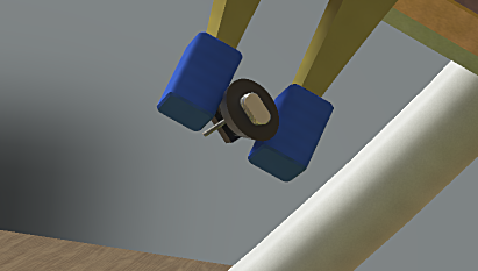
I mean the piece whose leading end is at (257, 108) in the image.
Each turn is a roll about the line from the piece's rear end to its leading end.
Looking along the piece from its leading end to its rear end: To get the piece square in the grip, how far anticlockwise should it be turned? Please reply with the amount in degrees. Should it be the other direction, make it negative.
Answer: +28
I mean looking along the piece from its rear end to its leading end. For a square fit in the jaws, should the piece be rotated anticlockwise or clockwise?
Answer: Clockwise
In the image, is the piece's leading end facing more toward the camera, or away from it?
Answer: Toward
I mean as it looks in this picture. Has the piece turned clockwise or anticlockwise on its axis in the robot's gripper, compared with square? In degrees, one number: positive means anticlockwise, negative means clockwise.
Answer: -28
